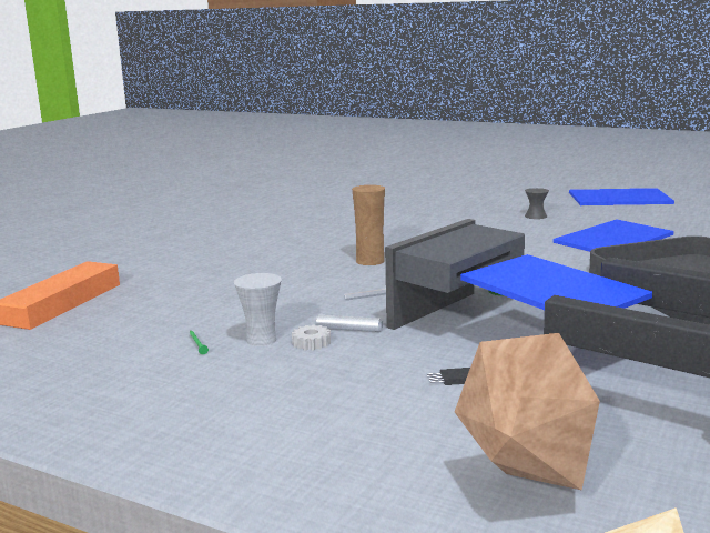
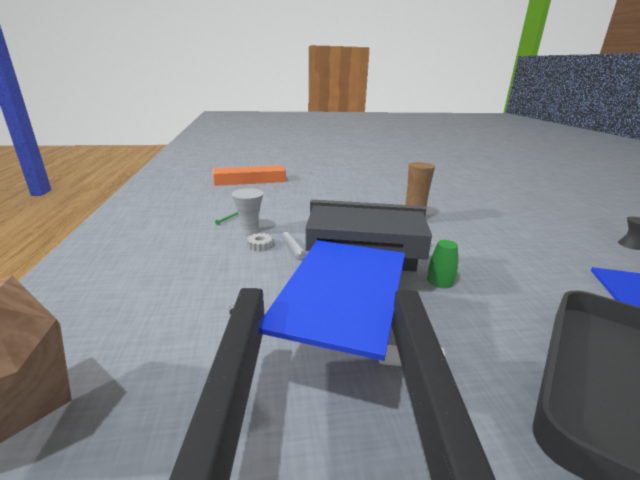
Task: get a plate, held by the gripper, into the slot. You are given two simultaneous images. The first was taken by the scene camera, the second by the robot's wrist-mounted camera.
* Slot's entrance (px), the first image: (484, 264)
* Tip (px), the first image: (494, 266)
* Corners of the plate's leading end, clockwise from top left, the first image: (460, 274), (527, 254), (527, 259), (460, 279)
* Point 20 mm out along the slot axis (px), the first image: (511, 270)
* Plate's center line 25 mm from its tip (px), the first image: (524, 276)
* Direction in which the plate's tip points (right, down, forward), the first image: [-0.59, -0.24, 0.77]
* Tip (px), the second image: (359, 248)
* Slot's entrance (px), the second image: (359, 243)
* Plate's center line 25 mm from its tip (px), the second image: (351, 267)
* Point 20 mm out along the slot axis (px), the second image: (359, 257)
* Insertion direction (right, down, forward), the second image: [0.10, -0.43, 0.90]
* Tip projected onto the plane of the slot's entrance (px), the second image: (359, 243)
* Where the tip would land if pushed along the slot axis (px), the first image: (484, 264)
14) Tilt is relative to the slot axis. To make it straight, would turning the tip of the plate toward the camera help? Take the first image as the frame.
Yes
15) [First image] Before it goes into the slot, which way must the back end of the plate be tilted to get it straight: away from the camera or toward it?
The back end must be tilted 9.8° away from the camera.
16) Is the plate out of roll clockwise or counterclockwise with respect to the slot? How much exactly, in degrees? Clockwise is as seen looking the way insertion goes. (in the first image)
0.8° counterclockwise
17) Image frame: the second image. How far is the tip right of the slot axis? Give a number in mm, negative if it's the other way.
0.0
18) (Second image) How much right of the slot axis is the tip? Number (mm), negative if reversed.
0.0
